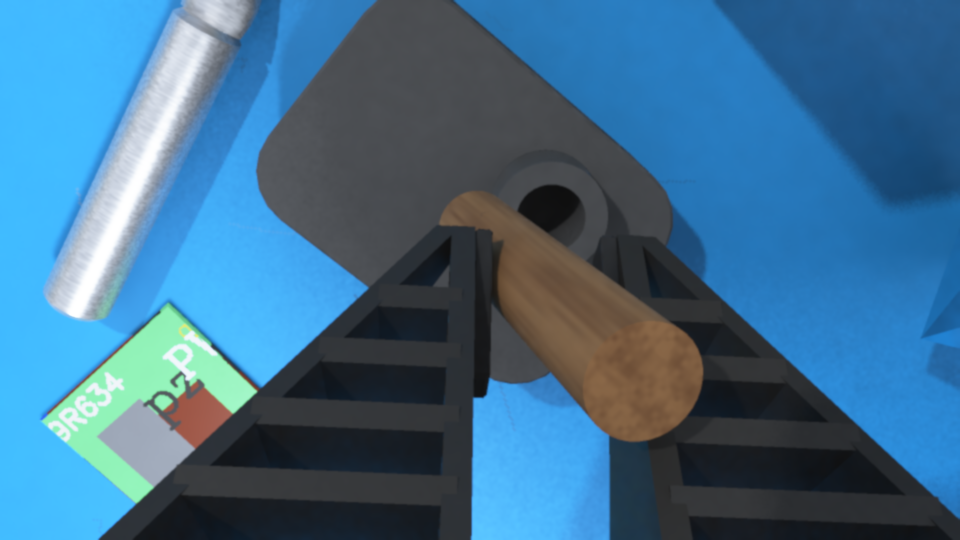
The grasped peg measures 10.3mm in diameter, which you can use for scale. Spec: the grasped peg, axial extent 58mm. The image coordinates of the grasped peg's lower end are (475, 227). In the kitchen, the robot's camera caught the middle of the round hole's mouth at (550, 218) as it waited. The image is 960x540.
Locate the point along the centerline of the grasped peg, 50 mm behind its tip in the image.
(606, 348)

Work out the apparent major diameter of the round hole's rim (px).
70 px

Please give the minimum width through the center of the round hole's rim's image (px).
67 px

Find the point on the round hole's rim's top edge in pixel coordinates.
(551, 184)

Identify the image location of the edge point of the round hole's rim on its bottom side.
(550, 252)

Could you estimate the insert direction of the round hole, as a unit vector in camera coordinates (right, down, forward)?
[-0.03, -0.30, 0.95]

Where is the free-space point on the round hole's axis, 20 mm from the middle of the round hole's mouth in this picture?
(566, 255)

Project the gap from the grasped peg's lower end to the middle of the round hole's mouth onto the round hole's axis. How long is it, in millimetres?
12 mm

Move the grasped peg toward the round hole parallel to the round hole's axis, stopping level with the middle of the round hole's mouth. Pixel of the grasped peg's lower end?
(473, 207)

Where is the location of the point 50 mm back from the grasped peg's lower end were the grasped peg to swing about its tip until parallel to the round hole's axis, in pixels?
(491, 371)

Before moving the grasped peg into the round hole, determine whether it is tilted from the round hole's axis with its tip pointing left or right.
left

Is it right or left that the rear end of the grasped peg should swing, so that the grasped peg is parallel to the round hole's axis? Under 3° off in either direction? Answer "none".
left

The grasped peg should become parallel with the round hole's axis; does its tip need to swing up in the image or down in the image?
up

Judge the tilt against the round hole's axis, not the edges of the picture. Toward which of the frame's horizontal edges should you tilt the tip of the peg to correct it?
Toward the top edge

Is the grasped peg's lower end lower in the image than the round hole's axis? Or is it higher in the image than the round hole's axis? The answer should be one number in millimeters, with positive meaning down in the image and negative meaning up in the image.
-2
